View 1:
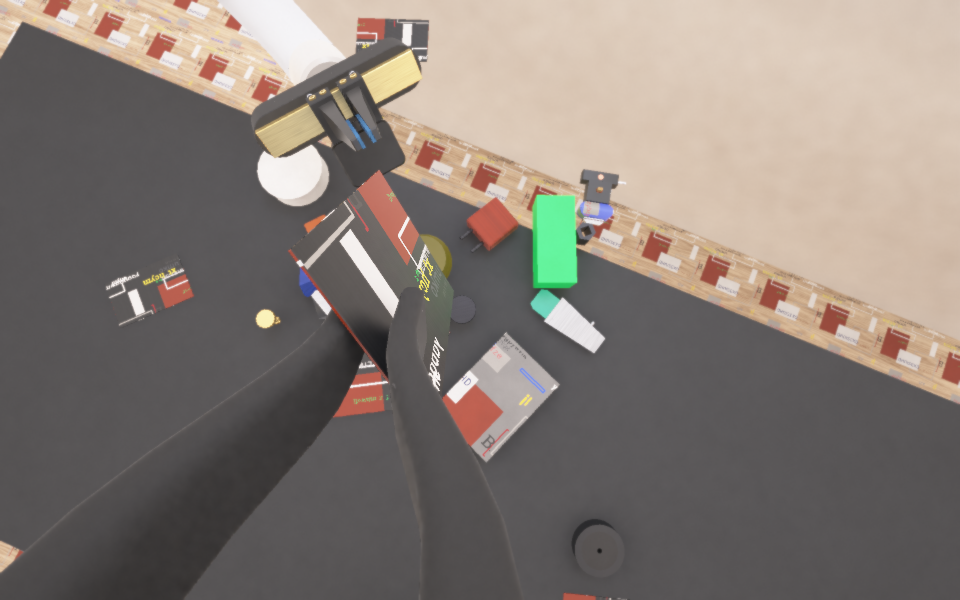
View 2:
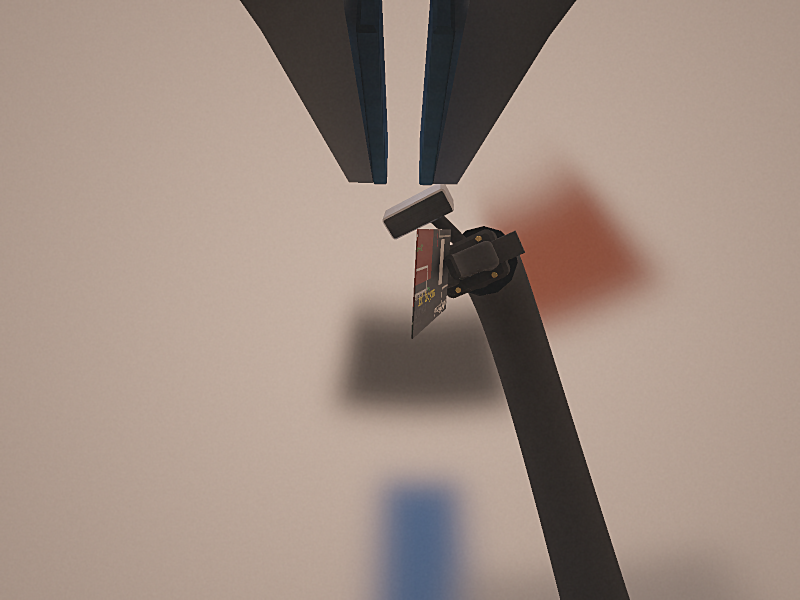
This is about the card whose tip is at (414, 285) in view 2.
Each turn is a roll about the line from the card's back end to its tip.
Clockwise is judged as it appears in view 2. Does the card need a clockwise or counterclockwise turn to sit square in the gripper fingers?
Counterclockwise

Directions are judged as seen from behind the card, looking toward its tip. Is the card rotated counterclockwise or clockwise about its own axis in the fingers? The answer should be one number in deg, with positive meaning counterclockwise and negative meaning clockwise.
28

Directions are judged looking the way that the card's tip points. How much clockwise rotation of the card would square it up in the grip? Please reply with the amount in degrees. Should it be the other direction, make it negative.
28

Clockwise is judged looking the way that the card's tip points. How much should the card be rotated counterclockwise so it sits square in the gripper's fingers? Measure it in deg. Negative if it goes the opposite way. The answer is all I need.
-28
